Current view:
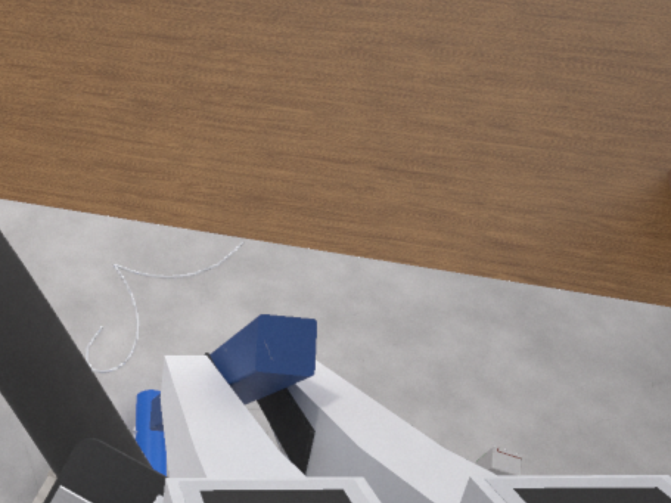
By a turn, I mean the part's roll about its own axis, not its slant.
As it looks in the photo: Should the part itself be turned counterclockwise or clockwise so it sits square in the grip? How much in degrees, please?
Counterclockwise, 6 deg
